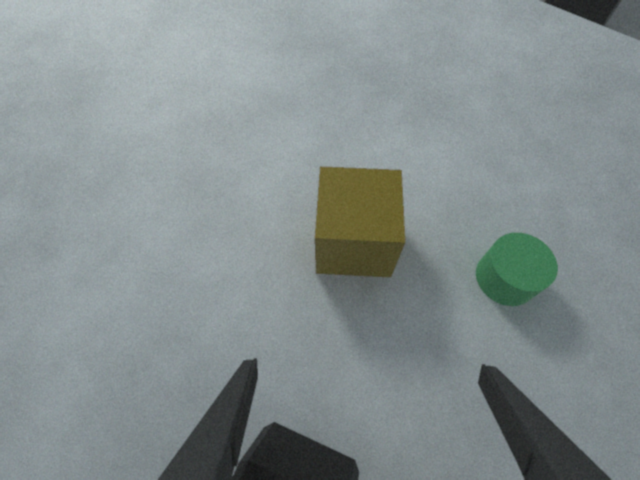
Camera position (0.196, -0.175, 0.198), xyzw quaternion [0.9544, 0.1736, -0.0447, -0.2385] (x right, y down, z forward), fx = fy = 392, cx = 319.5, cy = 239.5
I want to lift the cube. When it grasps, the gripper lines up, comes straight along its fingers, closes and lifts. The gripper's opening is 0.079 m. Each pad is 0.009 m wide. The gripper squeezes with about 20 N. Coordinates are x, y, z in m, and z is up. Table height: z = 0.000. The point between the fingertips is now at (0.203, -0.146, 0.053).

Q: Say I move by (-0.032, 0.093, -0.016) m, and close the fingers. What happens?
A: It's held firmly, and lifts cleanly.
